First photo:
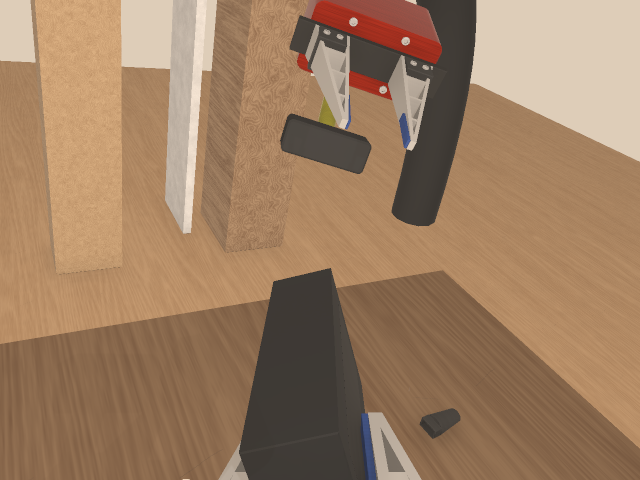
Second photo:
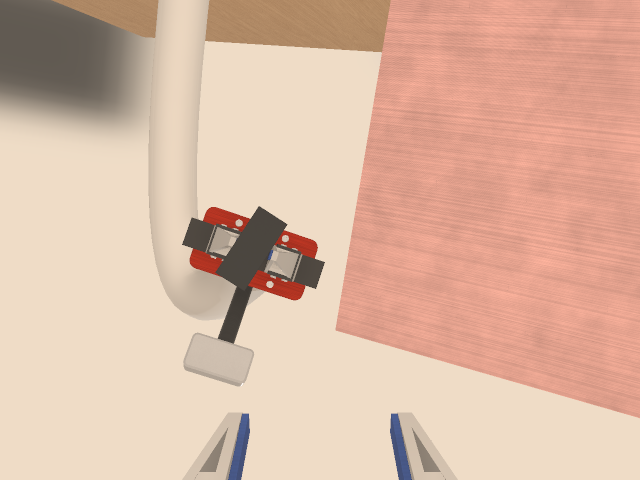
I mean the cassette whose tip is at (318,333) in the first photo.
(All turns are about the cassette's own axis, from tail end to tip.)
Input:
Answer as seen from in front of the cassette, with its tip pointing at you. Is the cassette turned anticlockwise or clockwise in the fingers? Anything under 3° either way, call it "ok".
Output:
Clockwise

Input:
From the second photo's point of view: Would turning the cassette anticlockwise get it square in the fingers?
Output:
Yes

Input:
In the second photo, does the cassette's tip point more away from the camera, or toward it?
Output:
Toward

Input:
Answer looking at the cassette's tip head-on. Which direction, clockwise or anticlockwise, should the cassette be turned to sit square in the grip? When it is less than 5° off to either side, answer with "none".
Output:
Anticlockwise

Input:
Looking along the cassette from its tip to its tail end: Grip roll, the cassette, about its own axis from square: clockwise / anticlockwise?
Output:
Clockwise
